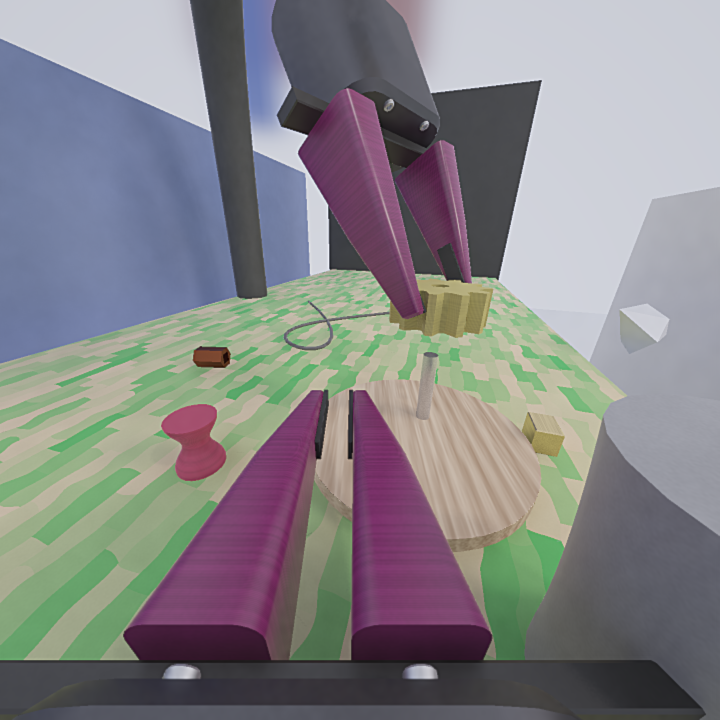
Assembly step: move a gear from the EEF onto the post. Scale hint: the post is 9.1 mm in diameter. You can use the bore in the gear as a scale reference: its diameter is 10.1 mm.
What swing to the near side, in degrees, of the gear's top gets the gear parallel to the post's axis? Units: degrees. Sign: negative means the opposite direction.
0
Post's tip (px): [430, 354]
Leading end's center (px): [435, 322]
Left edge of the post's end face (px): [423, 353]
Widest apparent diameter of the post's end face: 15 px
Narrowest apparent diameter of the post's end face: 6 px
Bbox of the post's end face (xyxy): [423, 351, 438, 357]
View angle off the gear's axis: 74 degrees
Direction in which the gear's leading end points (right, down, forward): [-0.01, 0.92, 0.40]
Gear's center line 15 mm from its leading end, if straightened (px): [438, 296]
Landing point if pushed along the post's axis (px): [430, 354]
